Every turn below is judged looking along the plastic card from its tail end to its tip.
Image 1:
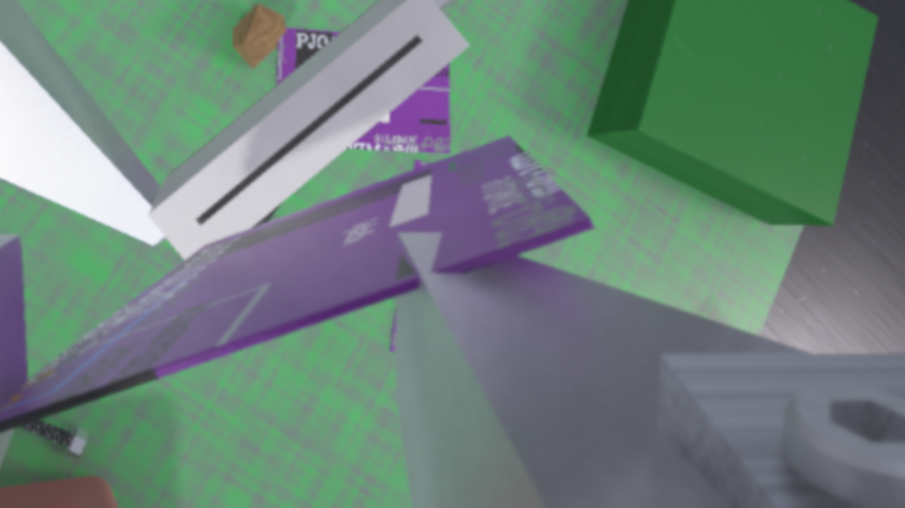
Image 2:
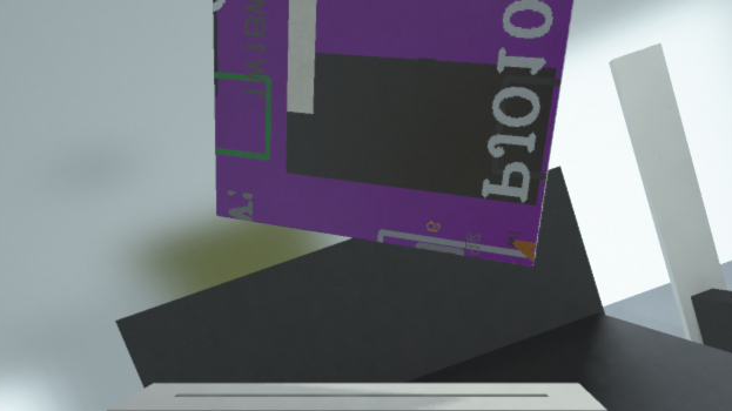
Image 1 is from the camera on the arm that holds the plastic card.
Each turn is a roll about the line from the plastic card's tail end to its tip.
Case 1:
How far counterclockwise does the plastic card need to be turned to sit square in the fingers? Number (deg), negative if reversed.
-20
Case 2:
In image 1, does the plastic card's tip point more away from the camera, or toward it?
Away
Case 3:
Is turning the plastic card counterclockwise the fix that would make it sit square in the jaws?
No
